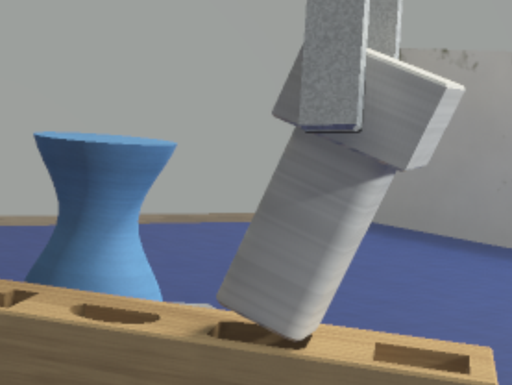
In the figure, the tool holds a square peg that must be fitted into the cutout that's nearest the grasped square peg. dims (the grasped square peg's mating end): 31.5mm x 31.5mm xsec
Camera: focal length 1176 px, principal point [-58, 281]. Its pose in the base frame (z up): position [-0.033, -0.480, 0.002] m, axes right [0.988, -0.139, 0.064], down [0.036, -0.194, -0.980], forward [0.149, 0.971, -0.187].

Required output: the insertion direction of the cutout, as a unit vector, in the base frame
[0.00, 0.00, -1.00]
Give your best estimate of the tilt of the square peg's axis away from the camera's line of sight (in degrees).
76
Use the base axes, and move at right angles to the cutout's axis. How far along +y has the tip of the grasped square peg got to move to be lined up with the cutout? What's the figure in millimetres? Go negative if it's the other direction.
0.4
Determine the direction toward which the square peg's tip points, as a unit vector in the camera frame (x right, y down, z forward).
[-0.34, 0.88, 0.32]
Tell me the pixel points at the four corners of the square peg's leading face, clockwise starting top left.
[214, 302], [239, 290], [314, 329], [294, 343]
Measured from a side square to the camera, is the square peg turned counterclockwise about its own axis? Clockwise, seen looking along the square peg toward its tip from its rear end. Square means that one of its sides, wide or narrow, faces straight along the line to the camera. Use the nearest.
no
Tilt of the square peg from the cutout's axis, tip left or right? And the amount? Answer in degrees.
18° left
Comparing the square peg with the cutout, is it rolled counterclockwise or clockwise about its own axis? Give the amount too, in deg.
7° clockwise
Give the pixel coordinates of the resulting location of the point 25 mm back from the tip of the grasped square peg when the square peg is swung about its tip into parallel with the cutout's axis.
[273, 243]
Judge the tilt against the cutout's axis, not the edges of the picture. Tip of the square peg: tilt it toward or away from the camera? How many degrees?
Toward, 4°
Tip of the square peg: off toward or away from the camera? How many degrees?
Away, 4°
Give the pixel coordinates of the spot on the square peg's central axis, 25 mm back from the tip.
[297, 250]
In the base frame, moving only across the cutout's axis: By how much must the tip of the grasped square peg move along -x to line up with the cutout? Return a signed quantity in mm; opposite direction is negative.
0.8
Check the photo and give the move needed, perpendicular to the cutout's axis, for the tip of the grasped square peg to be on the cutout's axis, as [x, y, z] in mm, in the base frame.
[-0.8, 0.4, 0.0]
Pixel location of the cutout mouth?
[260, 334]
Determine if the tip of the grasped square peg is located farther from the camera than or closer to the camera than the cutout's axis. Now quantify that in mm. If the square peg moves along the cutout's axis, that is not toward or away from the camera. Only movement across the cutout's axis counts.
Hard to tell from this view: somewhere between 10.0 mm closer and 3.0 mm farther. I'd look again from closer, or from another side.
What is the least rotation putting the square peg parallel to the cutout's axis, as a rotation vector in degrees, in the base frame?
[-11, -15, 0]
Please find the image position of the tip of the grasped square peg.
[265, 315]
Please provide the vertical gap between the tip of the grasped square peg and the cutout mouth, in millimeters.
6.7
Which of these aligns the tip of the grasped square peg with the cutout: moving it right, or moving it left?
left
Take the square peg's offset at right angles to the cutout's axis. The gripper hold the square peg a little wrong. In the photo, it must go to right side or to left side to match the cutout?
Left side
